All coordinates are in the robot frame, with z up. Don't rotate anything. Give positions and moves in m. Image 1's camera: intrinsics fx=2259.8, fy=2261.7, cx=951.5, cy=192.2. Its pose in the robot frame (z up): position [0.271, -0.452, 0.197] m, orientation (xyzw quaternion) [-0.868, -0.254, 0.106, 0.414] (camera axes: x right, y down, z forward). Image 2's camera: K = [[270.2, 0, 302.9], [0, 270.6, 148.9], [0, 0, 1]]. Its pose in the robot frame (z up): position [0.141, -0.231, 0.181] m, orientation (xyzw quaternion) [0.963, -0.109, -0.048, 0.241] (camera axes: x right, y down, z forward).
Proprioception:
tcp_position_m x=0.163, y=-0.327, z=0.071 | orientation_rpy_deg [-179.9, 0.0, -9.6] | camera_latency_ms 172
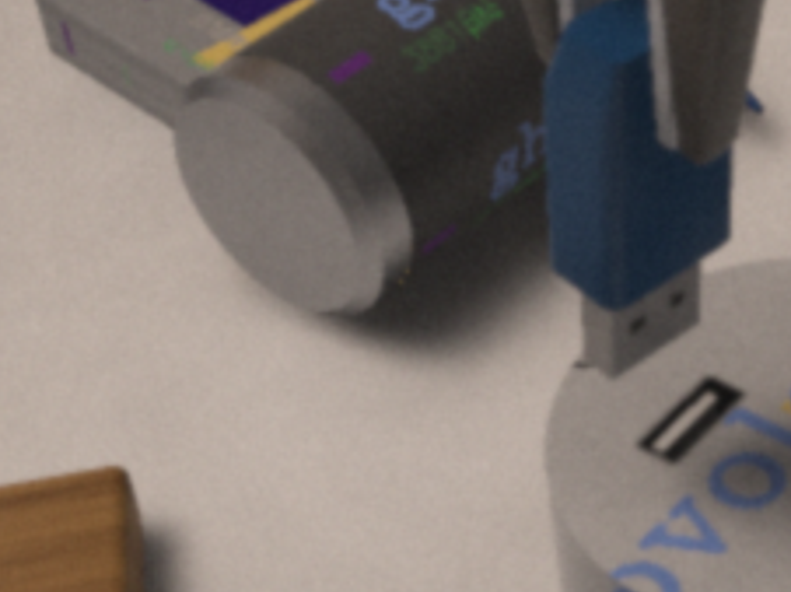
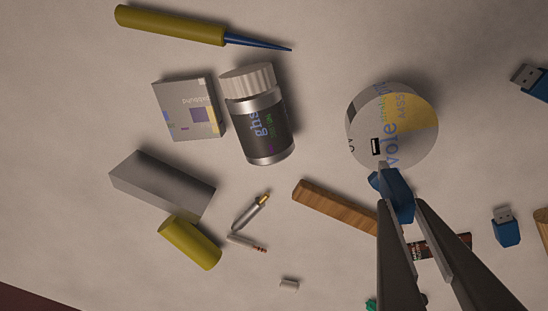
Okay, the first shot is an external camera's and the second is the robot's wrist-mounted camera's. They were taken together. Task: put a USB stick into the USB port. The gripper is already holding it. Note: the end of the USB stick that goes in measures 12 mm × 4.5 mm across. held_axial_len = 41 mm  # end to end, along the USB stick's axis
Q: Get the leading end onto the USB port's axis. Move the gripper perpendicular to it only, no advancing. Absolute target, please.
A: x=0.163, y=-0.320, z=0.071
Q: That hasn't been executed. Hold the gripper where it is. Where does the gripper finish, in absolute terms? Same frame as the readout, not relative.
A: x=0.163, y=-0.327, z=0.071
